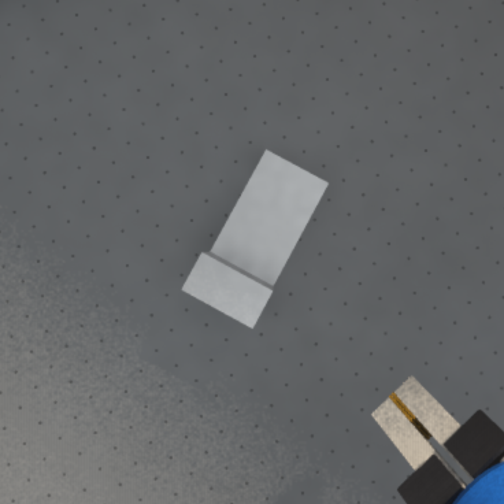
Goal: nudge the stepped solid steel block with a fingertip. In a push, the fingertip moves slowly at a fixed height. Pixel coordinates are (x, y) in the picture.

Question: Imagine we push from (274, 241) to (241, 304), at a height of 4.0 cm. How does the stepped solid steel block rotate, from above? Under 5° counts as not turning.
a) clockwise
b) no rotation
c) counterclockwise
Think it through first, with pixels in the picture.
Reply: In the picture, it goes mostly down.
The center of mass is at (247, 257).
The push's line passes right of the center of mass.
Pushing down, right of the center of mass, turns it clockwise.
Answer: a
